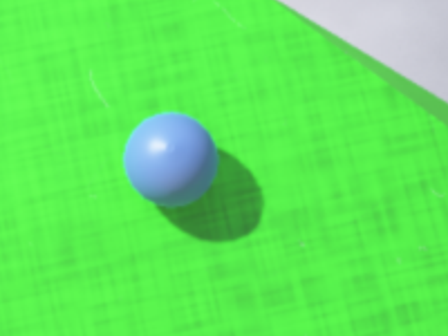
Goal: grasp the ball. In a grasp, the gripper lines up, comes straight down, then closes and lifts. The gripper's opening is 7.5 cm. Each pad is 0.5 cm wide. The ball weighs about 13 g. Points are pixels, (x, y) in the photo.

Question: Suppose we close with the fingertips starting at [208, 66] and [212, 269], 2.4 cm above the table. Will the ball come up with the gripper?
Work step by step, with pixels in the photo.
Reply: Way in: clear.
The fingers overlap it by 0.5 cm from their tips.
They meet a corner or a slope.
That's too steep for friction to hold.
Answer: No.
